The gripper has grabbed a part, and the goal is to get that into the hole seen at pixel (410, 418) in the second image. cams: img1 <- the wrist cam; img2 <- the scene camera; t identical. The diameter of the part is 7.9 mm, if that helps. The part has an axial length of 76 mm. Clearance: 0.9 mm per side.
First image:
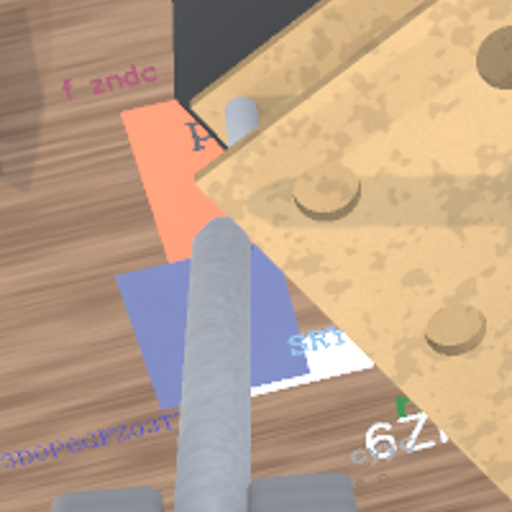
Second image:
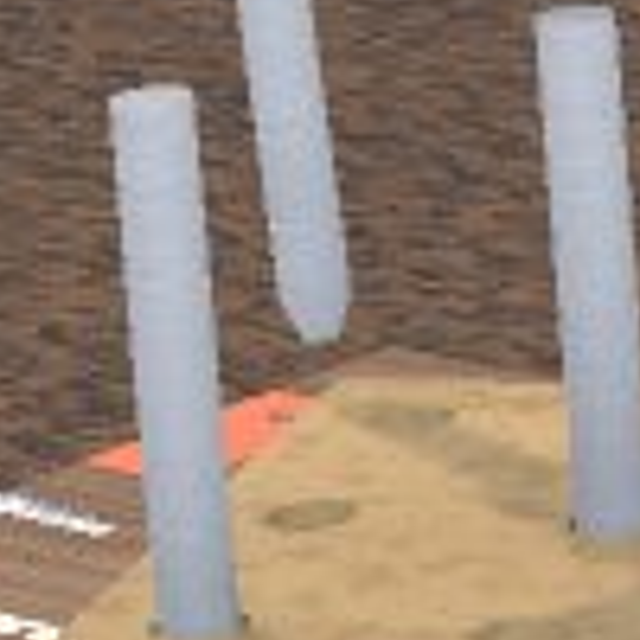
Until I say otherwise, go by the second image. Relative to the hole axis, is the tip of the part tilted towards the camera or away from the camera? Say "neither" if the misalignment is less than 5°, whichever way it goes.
neither
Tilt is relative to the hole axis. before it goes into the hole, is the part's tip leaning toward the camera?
yes
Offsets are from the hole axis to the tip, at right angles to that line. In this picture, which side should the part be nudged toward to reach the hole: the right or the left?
It should be nudged toward the right.
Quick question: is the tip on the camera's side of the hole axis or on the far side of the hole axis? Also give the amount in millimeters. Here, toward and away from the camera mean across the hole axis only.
12.3 mm to the far side
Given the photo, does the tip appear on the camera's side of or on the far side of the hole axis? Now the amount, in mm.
12.3 mm to the far side
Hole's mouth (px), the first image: [327, 192]
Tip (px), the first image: [222, 228]
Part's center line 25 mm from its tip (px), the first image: [218, 337]
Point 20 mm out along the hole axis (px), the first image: [343, 266]
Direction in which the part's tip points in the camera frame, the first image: [-0.11, -0.50, 0.86]
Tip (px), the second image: [321, 336]
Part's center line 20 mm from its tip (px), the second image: [296, 159]
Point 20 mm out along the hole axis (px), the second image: [395, 238]
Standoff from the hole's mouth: 6.6 mm
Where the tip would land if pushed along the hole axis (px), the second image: [326, 394]
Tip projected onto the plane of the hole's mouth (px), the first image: [220, 204]
